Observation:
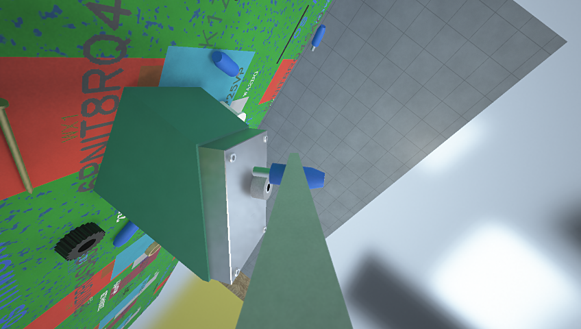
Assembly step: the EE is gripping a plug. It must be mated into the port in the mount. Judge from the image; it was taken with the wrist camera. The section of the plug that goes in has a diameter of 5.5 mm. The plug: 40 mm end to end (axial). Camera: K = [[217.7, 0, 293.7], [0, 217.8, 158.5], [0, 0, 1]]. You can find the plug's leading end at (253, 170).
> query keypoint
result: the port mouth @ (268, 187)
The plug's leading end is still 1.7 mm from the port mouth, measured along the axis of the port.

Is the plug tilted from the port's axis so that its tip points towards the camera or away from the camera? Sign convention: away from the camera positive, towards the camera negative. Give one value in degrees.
-4.2
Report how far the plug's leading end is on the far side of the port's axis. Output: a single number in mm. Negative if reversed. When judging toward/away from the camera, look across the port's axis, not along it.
-36.4
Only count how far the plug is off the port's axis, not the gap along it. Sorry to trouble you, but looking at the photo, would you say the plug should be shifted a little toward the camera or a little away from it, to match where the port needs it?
away
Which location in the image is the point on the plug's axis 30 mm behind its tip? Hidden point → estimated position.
(306, 177)
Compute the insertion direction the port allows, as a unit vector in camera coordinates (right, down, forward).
[-0.96, -0.14, 0.23]
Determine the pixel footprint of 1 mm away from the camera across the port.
0.5
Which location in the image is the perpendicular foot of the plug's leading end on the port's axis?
(270, 187)
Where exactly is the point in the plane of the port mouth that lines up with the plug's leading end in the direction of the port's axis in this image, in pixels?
(250, 170)
